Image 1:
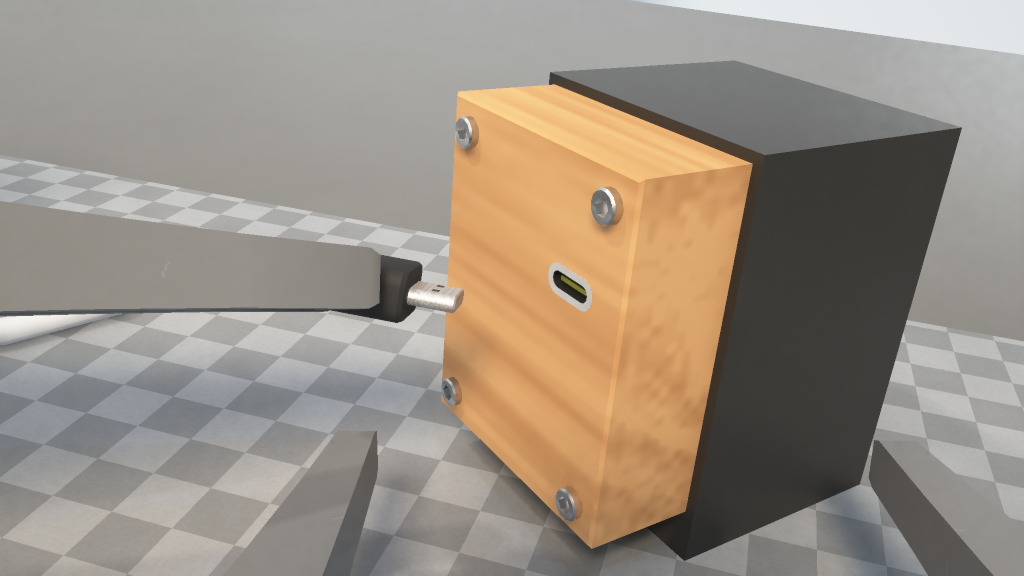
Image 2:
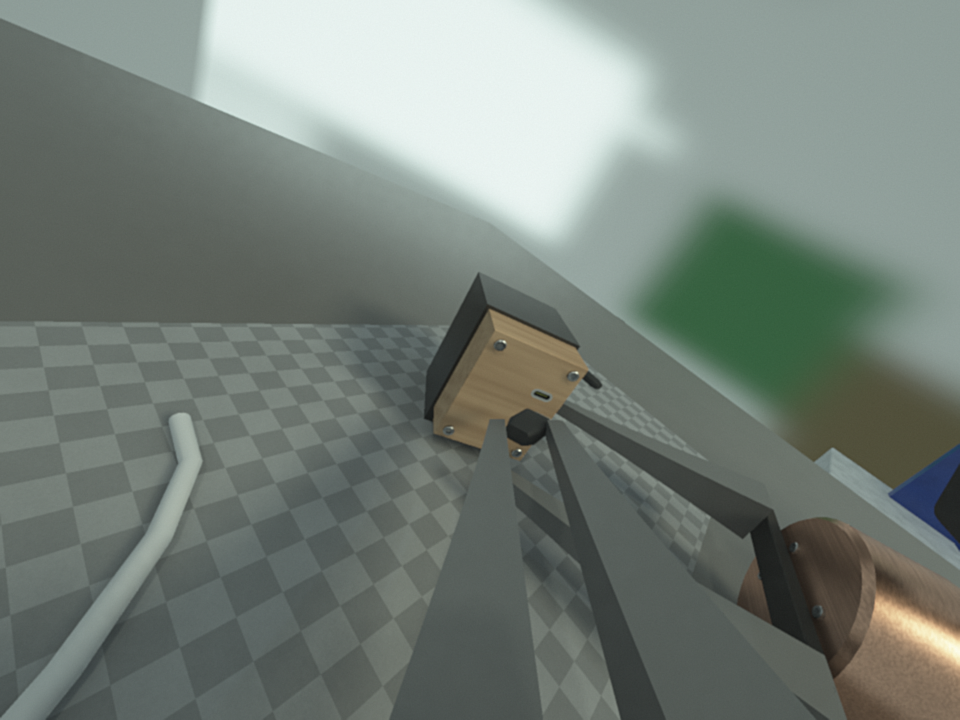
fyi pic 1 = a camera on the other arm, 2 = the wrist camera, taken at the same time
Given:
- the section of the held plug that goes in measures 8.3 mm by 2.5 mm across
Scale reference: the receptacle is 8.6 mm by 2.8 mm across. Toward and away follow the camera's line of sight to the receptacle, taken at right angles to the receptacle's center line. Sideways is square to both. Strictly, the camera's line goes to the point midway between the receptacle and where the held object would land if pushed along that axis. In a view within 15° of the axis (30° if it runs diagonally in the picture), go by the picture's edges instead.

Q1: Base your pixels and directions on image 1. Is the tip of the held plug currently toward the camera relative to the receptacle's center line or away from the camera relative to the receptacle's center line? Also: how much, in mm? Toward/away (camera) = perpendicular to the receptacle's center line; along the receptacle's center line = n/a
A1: away, 3.8 mm

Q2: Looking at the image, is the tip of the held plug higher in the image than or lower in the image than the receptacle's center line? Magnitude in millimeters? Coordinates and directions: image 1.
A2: higher, 1.2 mm

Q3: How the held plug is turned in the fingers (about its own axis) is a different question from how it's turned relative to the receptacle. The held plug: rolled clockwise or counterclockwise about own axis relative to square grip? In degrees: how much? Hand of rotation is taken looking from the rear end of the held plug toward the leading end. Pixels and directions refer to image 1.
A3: clockwise, 18°

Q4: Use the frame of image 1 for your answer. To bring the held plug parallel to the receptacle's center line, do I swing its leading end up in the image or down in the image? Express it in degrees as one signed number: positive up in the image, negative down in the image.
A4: 22

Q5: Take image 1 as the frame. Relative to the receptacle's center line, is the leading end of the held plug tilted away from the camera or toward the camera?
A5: toward

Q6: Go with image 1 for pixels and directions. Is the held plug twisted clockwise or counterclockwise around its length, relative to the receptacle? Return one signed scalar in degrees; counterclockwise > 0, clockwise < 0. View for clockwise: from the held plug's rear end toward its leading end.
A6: 14

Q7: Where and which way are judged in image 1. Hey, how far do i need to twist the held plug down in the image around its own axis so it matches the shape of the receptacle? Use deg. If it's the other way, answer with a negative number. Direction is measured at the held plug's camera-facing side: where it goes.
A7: 14
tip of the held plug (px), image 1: (459, 301)
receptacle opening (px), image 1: (569, 286)
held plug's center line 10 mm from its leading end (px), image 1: (391, 288)
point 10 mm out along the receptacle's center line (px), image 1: (513, 298)
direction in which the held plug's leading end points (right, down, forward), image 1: [0.98, 0.18, -0.07]
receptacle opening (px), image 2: (541, 395)
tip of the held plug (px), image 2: (542, 417)
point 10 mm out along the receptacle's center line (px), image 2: (547, 408)
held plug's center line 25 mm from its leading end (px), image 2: (518, 433)
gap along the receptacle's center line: 16.7 mm
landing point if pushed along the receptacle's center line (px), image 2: (533, 394)
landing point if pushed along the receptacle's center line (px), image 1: (554, 281)
